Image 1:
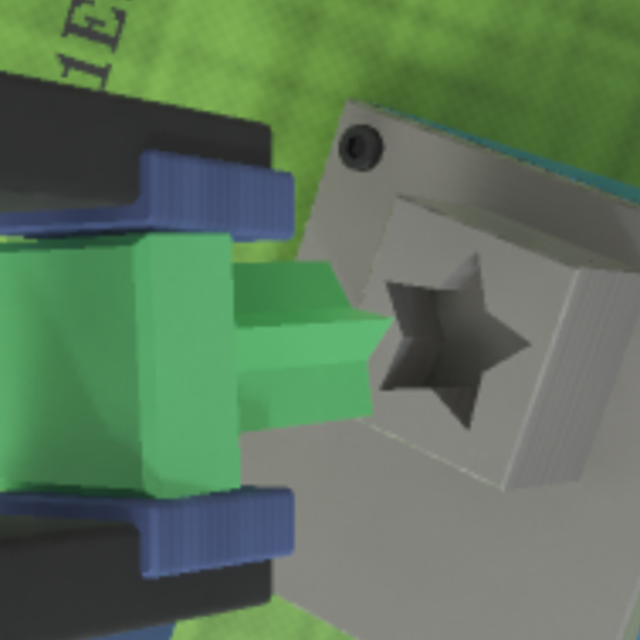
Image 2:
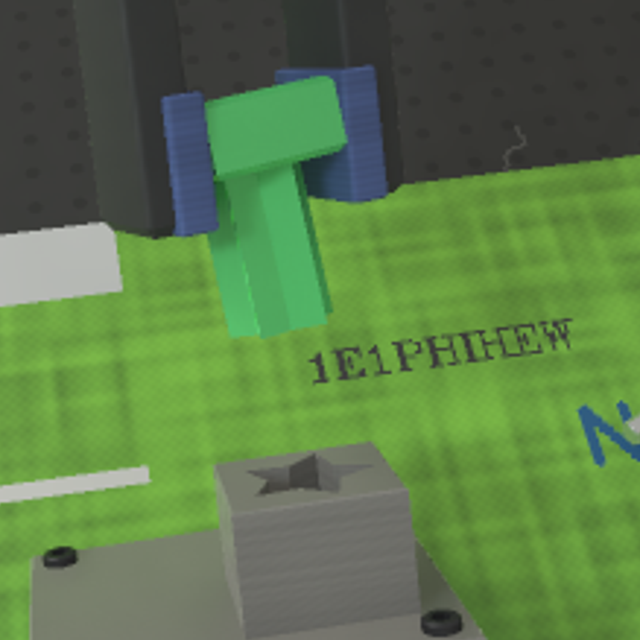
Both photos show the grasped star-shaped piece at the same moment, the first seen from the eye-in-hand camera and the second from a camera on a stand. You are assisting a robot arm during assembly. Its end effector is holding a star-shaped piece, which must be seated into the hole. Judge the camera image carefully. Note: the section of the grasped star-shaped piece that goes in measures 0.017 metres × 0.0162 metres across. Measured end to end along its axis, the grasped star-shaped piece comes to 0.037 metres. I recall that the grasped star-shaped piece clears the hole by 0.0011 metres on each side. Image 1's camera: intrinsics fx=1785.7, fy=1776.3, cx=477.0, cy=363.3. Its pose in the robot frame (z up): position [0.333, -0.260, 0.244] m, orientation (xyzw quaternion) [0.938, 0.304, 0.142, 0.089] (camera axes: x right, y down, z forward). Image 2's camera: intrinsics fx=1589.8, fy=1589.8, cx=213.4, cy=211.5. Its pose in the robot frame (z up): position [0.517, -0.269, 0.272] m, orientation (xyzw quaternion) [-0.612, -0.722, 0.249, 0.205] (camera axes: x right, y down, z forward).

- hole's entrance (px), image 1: (447, 339)
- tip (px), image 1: (331, 345)
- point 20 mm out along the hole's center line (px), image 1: (352, 337)
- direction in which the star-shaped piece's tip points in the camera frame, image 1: [0.59, -0.06, 0.80]
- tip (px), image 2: (285, 326)
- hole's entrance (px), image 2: (305, 475)
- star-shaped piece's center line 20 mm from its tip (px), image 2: (257, 202)
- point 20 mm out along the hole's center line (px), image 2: (292, 353)
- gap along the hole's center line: 24.6 mm
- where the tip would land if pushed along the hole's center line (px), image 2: (302, 477)
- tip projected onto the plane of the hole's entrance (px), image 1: (450, 347)
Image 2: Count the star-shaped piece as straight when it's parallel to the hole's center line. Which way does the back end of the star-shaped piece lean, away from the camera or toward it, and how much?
Away from the camera, 4 degrees.
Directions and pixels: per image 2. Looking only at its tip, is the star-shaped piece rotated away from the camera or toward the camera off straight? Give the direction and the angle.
Toward the camera, 4°
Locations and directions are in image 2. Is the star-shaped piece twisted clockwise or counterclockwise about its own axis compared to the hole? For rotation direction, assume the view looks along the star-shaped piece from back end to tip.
counterclockwise
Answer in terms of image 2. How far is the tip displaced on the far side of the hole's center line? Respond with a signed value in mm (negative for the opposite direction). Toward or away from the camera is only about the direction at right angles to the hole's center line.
-0.9
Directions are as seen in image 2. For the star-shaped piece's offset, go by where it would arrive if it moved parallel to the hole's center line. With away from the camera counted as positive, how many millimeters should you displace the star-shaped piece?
0.9 mm
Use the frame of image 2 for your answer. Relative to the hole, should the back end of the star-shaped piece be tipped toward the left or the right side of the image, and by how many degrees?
Toward the right side, 6 degrees
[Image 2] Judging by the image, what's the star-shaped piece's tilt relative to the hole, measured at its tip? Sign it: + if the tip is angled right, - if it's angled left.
6°
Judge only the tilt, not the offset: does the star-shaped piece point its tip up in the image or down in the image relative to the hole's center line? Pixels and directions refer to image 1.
up
